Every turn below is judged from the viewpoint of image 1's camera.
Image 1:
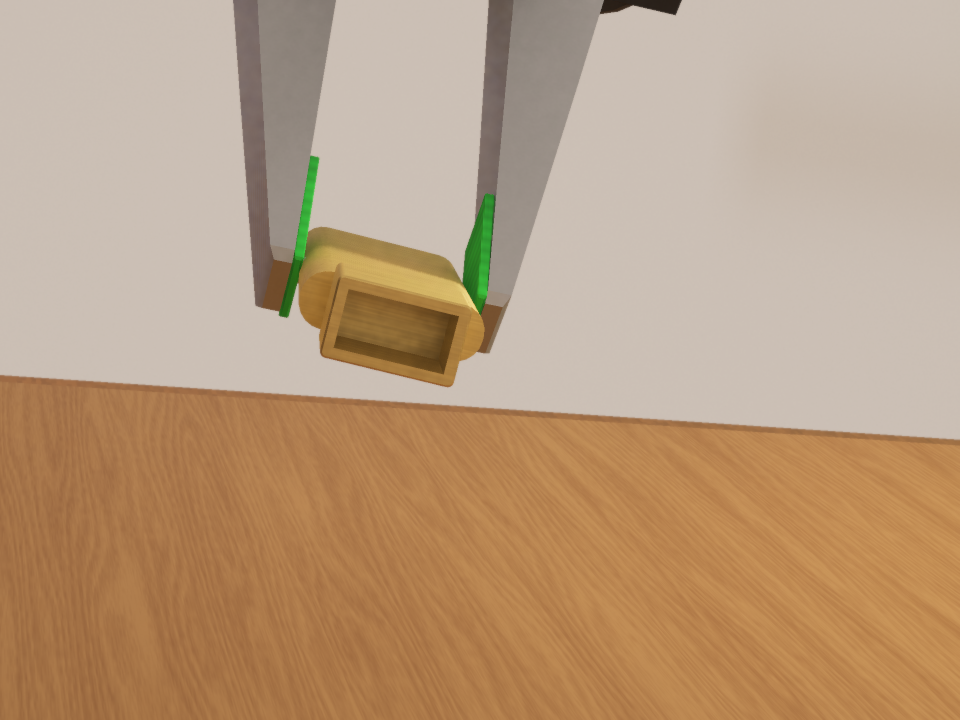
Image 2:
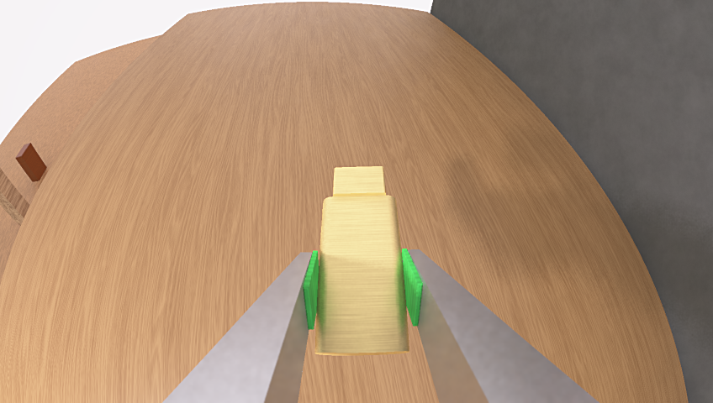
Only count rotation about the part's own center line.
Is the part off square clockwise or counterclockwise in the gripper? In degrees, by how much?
Clockwise, 2.1°
